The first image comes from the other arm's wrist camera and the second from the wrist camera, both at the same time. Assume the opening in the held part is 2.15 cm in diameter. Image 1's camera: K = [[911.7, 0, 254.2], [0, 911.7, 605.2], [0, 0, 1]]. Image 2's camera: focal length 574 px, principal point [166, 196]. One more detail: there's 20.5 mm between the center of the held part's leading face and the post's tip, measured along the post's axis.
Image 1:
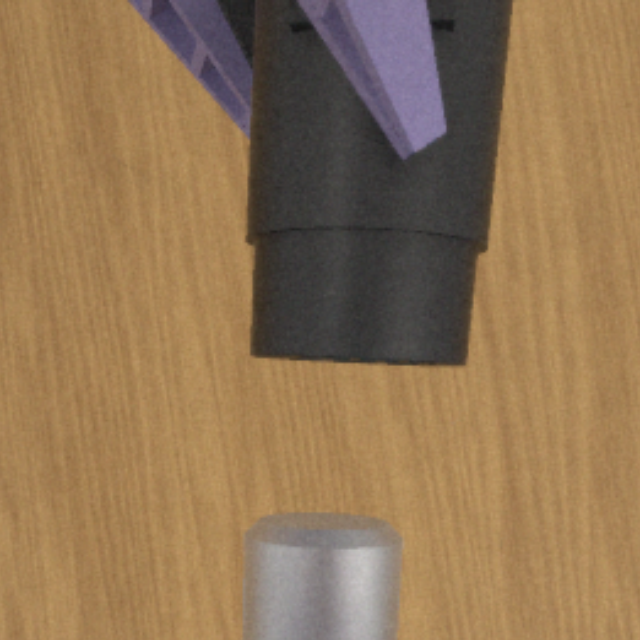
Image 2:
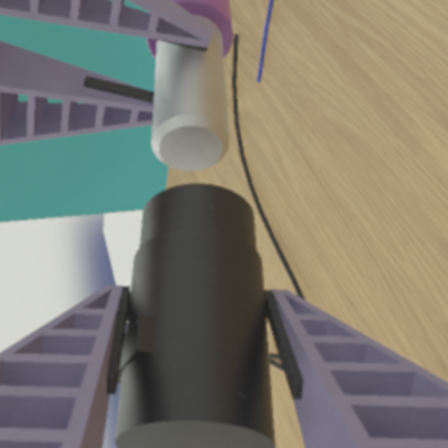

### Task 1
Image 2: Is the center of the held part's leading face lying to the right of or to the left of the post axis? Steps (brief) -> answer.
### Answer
Leading end at [198, 218], post at [190, 149]
Gap along the axis ≈ 20.5 mm
Pushed straight on, it lands at [196, 159]
Its miss has a component of 6.3 px right
Scale that way ≈ 3.72 px/mm
Offset = 6.3 / 3.72 = 1.7 mm
Answer: right
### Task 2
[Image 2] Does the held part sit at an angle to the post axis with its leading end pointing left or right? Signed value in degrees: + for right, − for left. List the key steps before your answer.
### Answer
Leading end at [198, 218]
50 mm back along its center line: [195, 424]
If it were straight, that would be at [201, 423]
The difference has a component of 6.6 px left
At about 5.19 px/mm, that's 6.6 / 5.19 = 1.3 mm
Its tail end leans asin(1.3 / 50) = 1° that way, so its leading end points right
Answer: 1
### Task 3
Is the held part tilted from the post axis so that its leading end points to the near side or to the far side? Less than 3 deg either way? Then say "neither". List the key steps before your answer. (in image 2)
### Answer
If it were straight, the held part would be seen about 52° from end-on
It's seen about 53° from end-on
Its tail end leans 53 - 52 = 1° to the far side, so its leading end points to the near side
Answer: neither
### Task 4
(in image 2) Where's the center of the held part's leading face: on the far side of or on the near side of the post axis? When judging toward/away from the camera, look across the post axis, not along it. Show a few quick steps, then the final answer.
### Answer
Image 2: leading end at [198, 218], post at [190, 149]
Image 1: leading end at [356, 361], post at [323, 520]
Let g be the gap along the axis, d the offset away from image 2's camera, and s the offset to the right in image 2
s ≈ 1.7 mm
In image 2 it looks 17.3 mm out along the axis: 0.7 g + 0.71 d - 0.01 s = 17.3
In image 1 it looks 20.7 mm out along the axis: 0.99 g + 0.04 d + 0.13 s = 20.7
Solving: g = 20.5 mm, d = 4.2 mm
Answer: far side
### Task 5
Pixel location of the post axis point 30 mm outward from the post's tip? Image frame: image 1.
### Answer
[333, 281]
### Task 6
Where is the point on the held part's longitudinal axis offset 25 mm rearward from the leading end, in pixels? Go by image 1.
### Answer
[371, 151]
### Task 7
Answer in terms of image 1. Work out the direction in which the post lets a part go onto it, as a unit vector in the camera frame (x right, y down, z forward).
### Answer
[-0.02, 0.97, 0.23]
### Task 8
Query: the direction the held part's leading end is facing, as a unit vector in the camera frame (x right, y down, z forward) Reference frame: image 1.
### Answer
[-0.05, 0.97, 0.25]
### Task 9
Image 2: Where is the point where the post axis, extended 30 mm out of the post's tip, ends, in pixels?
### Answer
[191, 240]
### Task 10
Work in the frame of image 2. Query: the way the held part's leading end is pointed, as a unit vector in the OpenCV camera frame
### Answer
[0.05, -0.77, 0.64]
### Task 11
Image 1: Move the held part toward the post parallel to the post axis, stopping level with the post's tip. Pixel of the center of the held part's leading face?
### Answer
[349, 518]
